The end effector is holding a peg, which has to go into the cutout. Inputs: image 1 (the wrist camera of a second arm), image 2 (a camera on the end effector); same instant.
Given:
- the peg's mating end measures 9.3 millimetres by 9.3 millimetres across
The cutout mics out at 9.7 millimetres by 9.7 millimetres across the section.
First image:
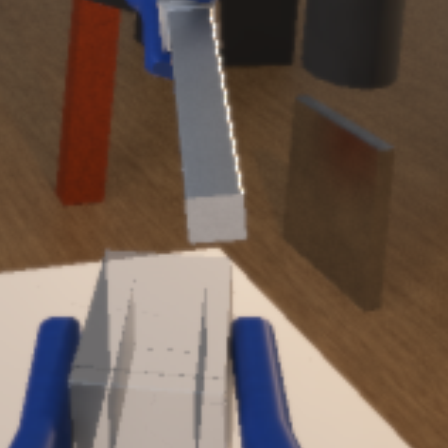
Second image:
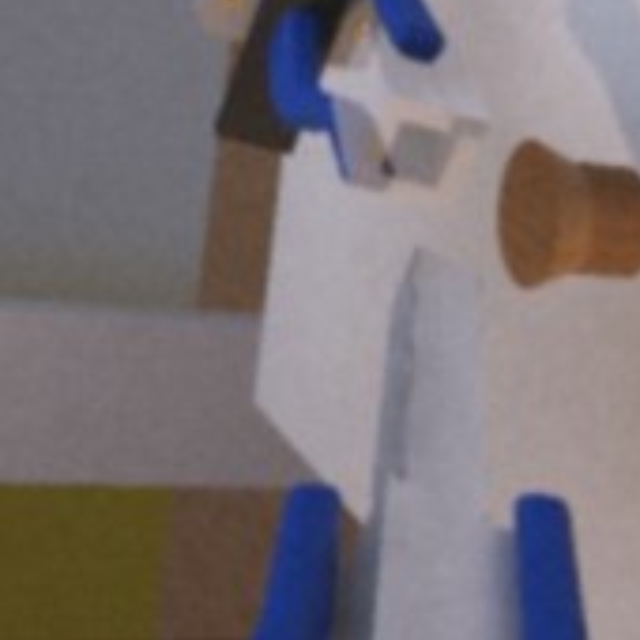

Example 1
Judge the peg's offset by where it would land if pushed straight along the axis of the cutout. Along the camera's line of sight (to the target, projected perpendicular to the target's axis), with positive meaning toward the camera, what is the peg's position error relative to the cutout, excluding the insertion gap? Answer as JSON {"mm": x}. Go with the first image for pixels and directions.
{"mm": 1}
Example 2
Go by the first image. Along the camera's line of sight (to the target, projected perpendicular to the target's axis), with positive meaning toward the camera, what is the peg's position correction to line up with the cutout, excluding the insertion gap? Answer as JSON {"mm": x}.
{"mm": -1}
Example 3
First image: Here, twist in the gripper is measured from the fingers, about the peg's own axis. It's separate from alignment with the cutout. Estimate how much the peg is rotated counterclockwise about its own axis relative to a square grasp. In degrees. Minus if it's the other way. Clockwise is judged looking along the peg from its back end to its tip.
-24
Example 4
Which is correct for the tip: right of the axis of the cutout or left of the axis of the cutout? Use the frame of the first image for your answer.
Right
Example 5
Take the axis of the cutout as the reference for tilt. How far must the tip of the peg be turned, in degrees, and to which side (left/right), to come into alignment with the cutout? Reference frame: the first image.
10 degrees, left
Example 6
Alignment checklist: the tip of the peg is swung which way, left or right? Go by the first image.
right
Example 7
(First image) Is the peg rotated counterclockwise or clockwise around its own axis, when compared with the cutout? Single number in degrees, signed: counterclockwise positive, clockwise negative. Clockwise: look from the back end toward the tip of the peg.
-2
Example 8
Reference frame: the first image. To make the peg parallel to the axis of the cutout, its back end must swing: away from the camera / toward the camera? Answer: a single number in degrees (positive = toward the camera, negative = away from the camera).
-15
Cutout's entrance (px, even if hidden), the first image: (170, 314)
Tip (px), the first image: (216, 219)
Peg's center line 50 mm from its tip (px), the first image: (191, 33)
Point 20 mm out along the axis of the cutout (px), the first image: (182, 232)
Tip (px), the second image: (435, 288)
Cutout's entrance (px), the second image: (419, 155)
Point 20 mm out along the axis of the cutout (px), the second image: (445, 240)
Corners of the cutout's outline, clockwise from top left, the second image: (402, 121), (460, 136), (436, 189), (379, 174)
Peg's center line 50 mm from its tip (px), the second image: (425, 543)
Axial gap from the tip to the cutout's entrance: 24 mm
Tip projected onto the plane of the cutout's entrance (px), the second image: (406, 182)
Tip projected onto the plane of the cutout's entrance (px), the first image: (207, 315)
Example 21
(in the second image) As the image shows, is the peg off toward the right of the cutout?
No
